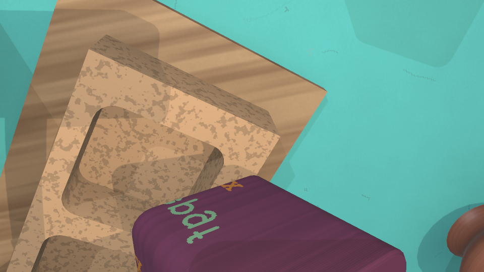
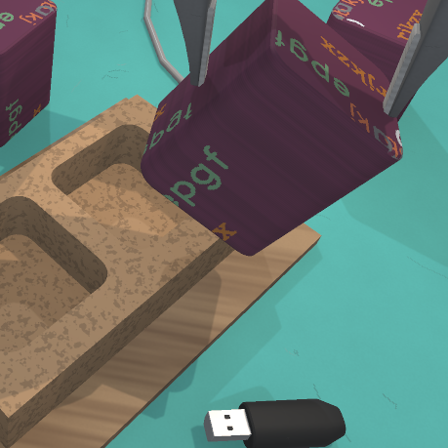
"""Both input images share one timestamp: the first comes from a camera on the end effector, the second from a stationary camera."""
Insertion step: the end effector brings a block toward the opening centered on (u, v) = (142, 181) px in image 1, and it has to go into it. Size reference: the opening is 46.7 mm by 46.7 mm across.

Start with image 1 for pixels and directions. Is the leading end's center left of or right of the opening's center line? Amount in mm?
Right, 23.6 mm

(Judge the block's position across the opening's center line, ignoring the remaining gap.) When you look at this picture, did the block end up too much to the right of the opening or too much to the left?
right

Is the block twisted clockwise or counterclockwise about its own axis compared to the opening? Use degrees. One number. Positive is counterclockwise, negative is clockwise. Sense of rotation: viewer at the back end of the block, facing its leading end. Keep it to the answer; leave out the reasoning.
28.1

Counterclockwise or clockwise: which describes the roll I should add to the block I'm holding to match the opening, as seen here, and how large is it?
Clockwise, 28.1°.

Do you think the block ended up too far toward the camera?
No

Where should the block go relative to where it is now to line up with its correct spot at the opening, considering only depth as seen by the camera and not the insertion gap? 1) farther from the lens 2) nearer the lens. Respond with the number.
2

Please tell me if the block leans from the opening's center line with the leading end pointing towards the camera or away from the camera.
Away
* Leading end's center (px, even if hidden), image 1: (208, 254)
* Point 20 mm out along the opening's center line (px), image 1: (134, 216)
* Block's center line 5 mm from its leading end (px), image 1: (216, 262)
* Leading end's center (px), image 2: (203, 175)
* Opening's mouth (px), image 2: (133, 181)
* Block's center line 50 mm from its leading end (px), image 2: (331, 72)
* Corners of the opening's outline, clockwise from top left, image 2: (42, 175), (129, 119), (224, 187), (138, 256)
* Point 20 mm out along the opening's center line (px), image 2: (142, 142)
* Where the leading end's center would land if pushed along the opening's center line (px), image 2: (186, 225)
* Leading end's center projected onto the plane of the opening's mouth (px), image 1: (206, 205)
